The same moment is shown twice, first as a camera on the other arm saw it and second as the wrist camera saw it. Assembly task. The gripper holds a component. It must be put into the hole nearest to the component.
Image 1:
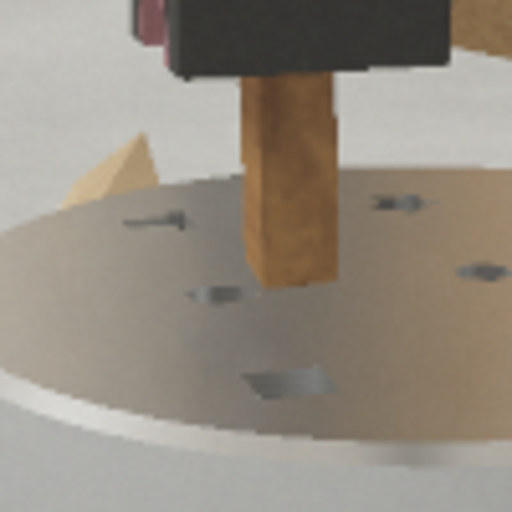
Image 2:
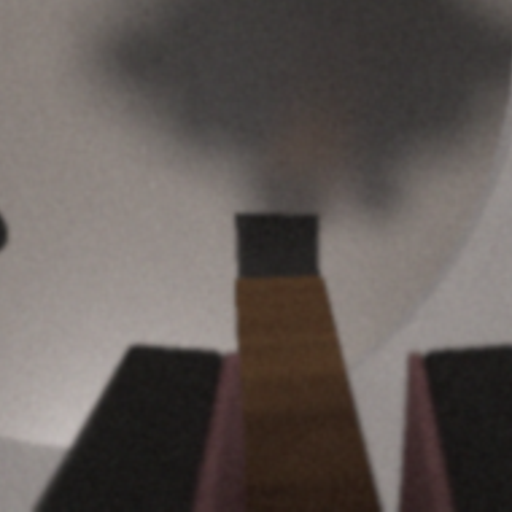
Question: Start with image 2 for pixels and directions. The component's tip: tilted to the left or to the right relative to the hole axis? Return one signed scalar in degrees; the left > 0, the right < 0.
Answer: 7
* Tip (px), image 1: (291, 273)
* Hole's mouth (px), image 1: (291, 383)
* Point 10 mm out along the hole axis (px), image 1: (289, 280)
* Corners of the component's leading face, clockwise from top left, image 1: (250, 264), (314, 256), (332, 282), (267, 290)
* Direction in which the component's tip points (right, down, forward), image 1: [-0.01, 0.84, 0.55]
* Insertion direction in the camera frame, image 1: [-0.01, 0.90, 0.44]
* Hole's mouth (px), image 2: (277, 250)
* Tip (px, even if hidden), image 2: (279, 310)
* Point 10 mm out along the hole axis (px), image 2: (271, 304)
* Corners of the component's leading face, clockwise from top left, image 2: (239, 280), (317, 277), (317, 337), (242, 340)
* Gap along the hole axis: 10.9 mm
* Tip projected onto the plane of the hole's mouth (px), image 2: (285, 249)
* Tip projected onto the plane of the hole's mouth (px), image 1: (293, 385)
